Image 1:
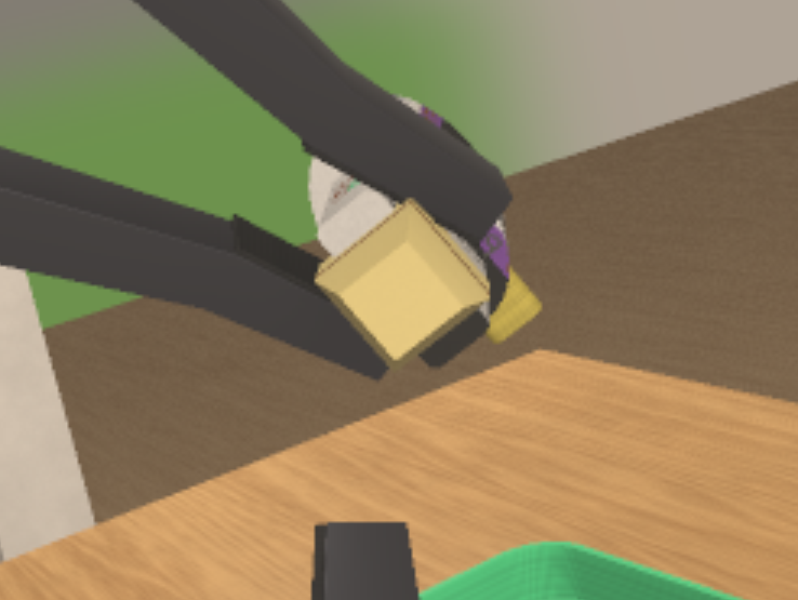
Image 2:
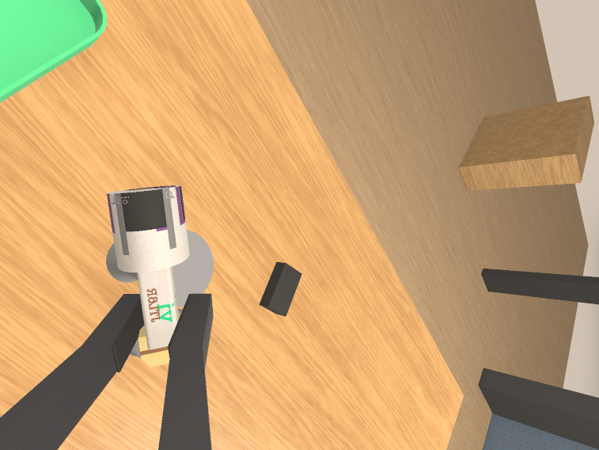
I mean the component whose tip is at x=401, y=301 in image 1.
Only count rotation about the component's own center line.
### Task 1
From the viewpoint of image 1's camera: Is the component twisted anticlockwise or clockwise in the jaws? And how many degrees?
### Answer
clockwise, 16 deg
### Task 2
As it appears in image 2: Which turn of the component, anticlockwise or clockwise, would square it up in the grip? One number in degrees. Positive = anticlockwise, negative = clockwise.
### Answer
-16
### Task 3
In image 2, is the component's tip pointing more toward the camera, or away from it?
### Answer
away
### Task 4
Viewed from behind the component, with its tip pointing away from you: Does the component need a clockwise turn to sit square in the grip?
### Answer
yes
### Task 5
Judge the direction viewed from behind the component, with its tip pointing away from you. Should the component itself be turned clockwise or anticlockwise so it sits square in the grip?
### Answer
clockwise
